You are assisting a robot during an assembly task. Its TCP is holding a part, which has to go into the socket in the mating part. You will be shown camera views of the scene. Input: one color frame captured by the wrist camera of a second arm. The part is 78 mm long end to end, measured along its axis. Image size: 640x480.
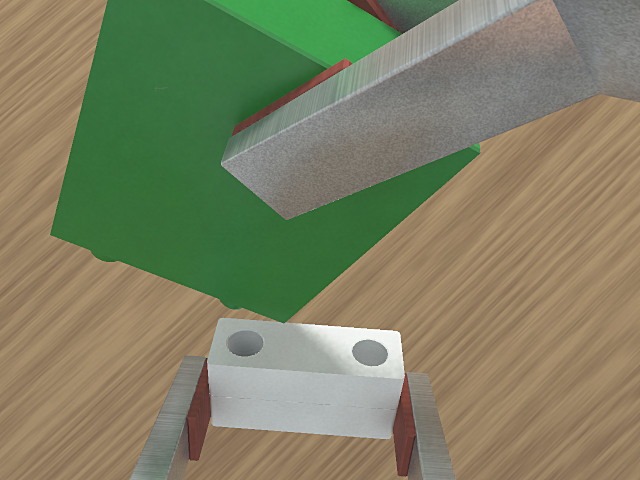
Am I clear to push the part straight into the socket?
Not yet. Swing the part's tail end 22.2° left and 23.9° away from the camera, pivoting on its tip. Move the part 32.9 mm right and 10.7 mm towards the camera. Then slide it straight in.

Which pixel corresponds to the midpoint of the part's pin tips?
[172, 271]

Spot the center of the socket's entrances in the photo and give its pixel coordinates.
[307, 346]

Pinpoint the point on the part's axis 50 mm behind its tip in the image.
[252, 146]

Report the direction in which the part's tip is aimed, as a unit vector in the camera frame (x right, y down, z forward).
[-0.48, 0.48, 0.73]

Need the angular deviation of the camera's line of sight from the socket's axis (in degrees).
44.1°

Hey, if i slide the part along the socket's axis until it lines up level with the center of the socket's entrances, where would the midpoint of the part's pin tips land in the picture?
[178, 322]
